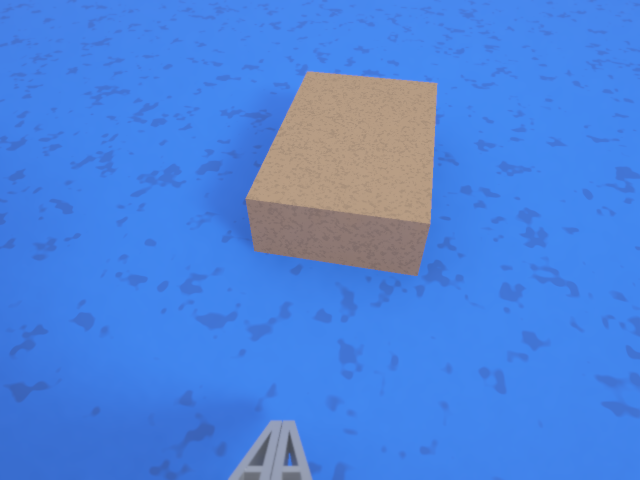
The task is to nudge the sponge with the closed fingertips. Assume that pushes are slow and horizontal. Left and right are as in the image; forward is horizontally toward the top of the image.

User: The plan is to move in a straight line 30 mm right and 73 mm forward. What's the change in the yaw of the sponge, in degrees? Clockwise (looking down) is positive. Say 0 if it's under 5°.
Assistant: -7

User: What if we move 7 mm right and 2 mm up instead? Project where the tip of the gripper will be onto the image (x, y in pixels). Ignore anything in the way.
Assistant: (310, 425)
